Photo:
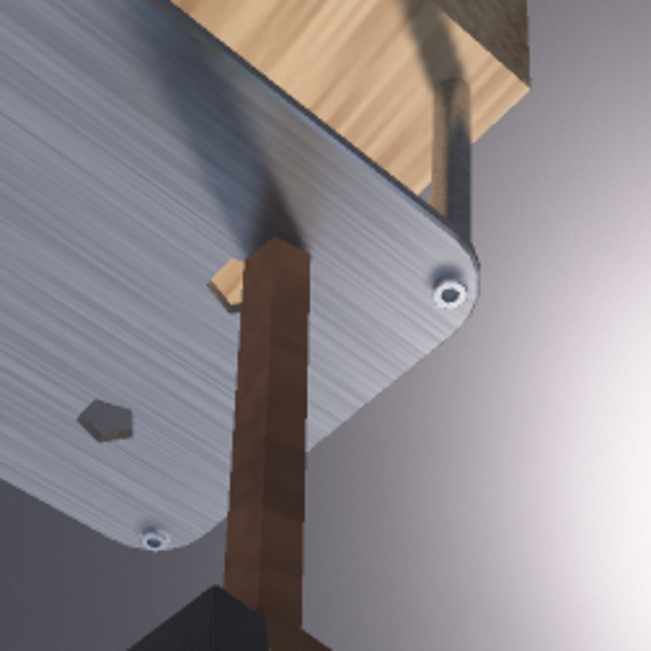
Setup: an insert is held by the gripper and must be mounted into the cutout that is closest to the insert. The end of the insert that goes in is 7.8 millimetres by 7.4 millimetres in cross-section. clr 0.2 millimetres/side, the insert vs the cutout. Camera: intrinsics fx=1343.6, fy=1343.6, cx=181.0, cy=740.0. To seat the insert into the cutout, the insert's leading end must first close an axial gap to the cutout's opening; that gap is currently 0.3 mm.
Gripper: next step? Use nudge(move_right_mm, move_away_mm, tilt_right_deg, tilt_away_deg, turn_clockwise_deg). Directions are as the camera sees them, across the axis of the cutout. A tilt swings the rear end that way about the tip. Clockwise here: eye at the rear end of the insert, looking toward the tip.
nudge(-4.0, 4.0, -3, 0, -9)
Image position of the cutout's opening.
[242, 287]
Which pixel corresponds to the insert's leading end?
[278, 266]
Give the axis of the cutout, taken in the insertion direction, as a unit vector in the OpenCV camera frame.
[0.11, -0.84, 0.52]
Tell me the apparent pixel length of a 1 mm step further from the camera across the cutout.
6.8
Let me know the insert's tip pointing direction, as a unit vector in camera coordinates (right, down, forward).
[0.07, -0.85, 0.53]
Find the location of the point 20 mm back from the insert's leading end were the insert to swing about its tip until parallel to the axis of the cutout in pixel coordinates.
[265, 386]
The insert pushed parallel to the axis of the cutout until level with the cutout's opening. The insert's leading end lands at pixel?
[278, 264]
